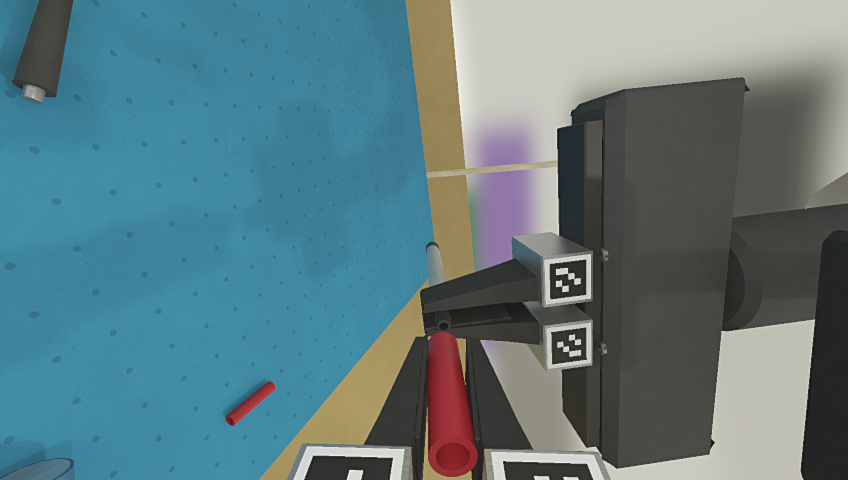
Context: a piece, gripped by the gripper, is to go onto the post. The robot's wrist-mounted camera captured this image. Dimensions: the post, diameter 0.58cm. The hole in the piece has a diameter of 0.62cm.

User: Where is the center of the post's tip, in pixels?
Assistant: (443, 326)
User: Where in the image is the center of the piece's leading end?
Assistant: (442, 345)
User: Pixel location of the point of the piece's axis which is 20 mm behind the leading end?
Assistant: (446, 388)
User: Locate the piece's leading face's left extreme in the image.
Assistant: (427, 347)
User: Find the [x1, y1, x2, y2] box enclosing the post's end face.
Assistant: [436, 319, 450, 332]
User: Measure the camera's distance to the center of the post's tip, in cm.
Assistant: 11.8 cm
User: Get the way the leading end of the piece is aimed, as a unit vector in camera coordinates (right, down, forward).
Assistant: [-0.01, -0.23, 0.97]
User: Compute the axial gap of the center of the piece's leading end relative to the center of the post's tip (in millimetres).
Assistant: 12.5
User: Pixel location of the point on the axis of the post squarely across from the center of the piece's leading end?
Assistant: (446, 345)
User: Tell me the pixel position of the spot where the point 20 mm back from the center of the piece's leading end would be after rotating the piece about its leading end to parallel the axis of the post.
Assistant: (447, 388)
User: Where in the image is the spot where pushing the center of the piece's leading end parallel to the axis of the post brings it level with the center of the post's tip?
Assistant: (440, 326)
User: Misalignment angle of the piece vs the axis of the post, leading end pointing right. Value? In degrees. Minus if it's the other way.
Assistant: 1
